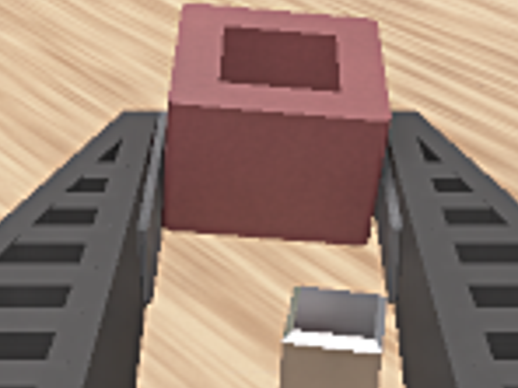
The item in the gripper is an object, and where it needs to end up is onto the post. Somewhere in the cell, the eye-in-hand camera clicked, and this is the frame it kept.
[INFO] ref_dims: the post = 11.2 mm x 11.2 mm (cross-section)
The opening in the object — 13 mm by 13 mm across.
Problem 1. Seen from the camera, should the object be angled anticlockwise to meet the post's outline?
No

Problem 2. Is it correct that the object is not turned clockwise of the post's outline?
Yes

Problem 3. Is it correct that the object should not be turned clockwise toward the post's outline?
No

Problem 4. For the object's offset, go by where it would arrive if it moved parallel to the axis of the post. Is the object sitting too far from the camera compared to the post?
Yes

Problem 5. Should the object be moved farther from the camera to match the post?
No

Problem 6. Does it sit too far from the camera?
Yes.

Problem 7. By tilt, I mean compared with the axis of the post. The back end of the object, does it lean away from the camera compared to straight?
No

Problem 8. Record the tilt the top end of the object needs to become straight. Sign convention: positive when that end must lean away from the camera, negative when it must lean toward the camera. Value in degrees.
6°

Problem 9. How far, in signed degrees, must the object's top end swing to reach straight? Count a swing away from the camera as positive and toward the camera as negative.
+6°

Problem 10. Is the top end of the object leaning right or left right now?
Right

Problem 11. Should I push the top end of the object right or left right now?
Left

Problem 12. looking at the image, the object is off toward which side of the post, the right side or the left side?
the left side

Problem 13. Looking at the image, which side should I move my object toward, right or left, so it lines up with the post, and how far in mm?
Right, 9 mm

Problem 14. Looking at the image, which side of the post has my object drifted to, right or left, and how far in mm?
Left, 9 mm
